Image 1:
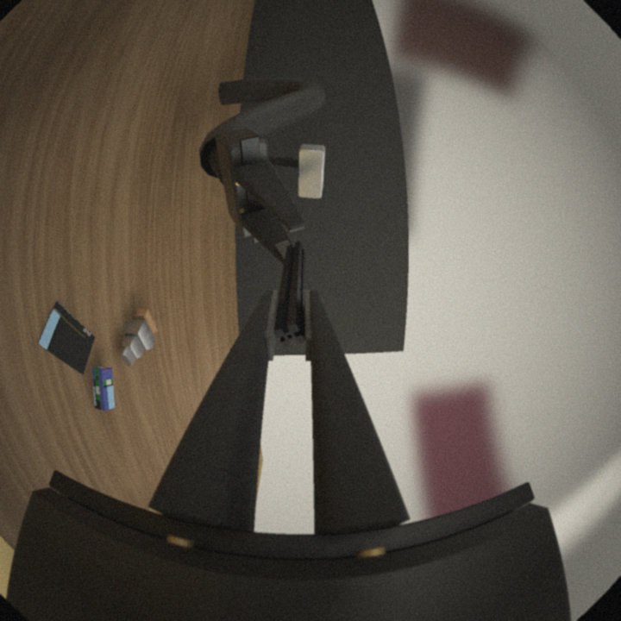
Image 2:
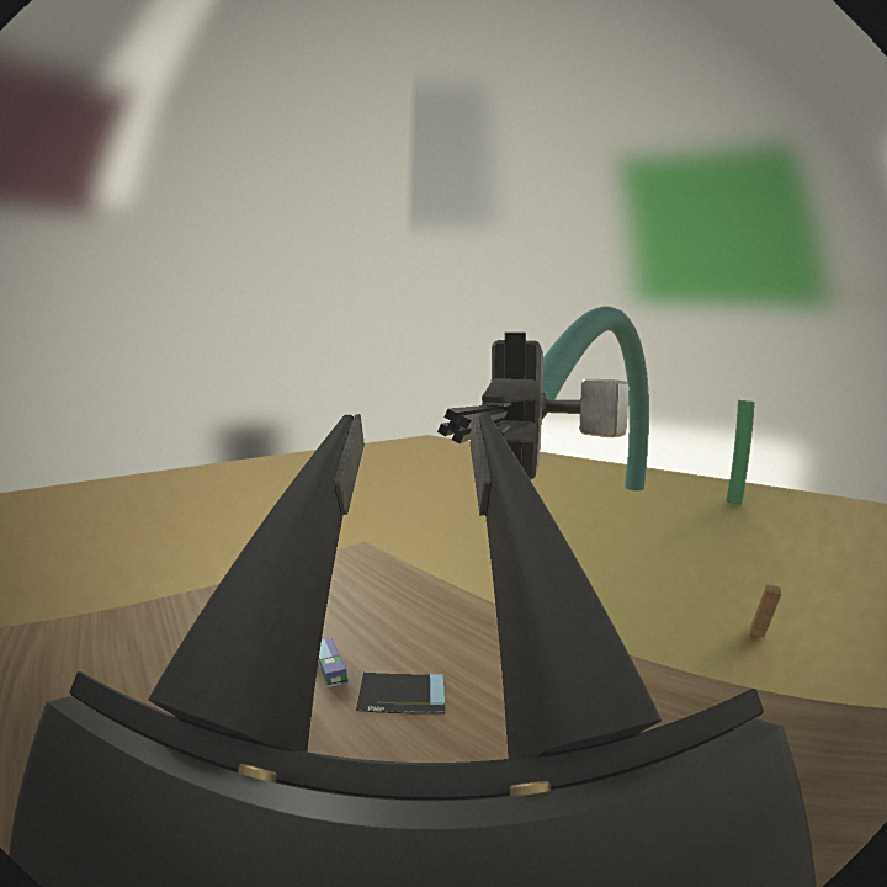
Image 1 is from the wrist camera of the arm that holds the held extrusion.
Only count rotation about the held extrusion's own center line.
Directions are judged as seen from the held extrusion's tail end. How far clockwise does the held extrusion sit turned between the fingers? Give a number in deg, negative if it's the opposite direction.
-24.0
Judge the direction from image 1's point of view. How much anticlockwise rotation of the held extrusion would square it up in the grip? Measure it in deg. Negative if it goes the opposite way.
-24.0
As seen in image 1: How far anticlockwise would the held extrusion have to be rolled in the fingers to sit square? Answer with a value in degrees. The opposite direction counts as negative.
-24.0
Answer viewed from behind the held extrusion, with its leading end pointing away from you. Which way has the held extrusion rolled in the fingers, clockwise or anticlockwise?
Anticlockwise
